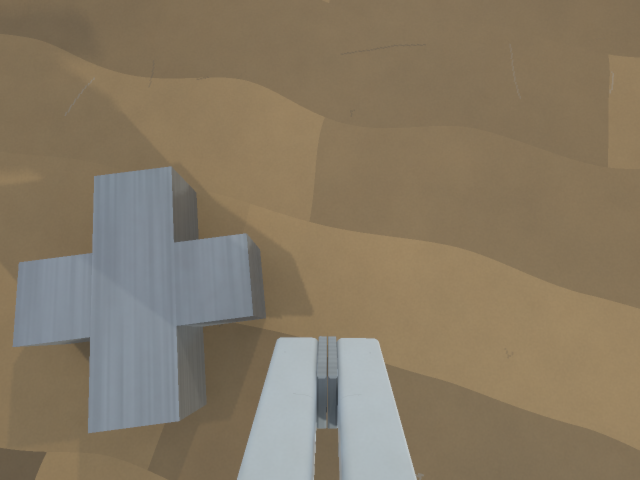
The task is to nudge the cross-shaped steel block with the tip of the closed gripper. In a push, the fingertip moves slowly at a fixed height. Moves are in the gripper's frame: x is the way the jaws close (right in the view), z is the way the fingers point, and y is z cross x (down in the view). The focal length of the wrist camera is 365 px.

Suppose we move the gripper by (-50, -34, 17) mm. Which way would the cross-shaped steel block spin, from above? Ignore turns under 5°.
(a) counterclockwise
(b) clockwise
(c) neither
a
